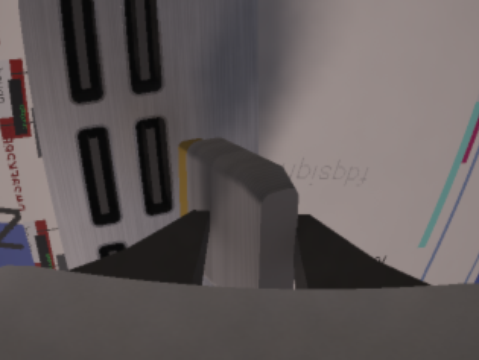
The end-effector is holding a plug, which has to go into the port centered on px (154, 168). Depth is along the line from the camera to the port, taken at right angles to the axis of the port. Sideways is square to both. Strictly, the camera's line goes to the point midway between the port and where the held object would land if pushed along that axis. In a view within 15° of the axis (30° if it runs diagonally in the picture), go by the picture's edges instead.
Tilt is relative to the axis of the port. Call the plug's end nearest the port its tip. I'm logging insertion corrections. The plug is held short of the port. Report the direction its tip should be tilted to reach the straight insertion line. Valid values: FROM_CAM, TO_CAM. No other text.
TO_CAM
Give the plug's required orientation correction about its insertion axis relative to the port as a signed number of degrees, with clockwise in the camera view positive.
-6.0°
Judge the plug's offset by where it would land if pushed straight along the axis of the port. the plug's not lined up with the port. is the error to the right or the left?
to the right
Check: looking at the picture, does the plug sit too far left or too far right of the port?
Too far right
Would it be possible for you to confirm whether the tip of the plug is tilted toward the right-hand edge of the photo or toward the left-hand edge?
It is tilted toward the left-hand edge.
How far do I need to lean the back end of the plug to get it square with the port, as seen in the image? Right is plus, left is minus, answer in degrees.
-13.8°
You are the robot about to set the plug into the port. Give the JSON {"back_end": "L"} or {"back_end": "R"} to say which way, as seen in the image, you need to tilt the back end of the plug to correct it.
{"back_end": "L"}
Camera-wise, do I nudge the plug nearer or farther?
nearer
